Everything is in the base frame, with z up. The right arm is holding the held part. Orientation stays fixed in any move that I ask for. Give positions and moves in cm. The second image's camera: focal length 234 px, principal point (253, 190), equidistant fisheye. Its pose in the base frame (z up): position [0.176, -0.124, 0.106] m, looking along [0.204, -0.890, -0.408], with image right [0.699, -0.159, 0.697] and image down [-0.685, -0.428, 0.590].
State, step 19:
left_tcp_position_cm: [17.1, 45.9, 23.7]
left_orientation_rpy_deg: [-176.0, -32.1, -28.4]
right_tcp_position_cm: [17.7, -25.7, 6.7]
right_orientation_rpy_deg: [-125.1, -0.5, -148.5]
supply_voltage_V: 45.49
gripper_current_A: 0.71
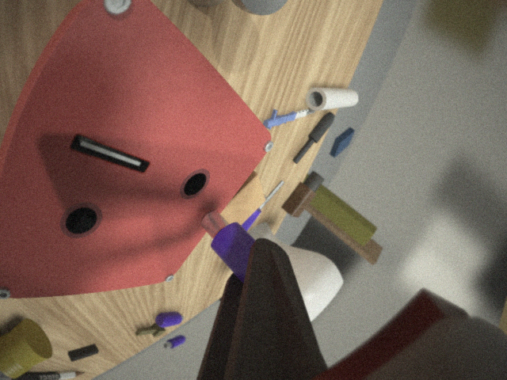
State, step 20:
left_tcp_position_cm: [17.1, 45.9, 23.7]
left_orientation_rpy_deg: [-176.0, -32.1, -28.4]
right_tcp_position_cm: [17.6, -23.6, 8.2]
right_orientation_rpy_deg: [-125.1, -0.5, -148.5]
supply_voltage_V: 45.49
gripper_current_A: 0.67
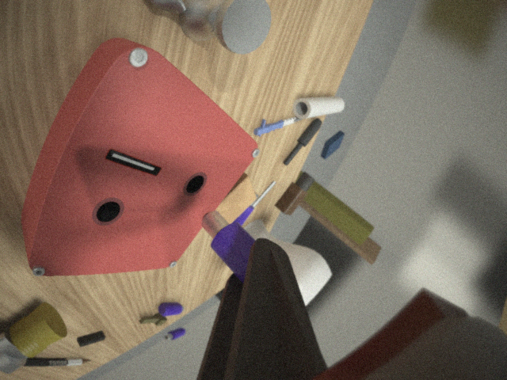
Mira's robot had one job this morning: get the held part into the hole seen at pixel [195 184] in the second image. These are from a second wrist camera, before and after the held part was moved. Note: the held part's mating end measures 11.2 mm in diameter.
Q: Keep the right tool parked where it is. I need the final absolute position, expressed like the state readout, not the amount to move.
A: [17.6, -23.6, 8.2]
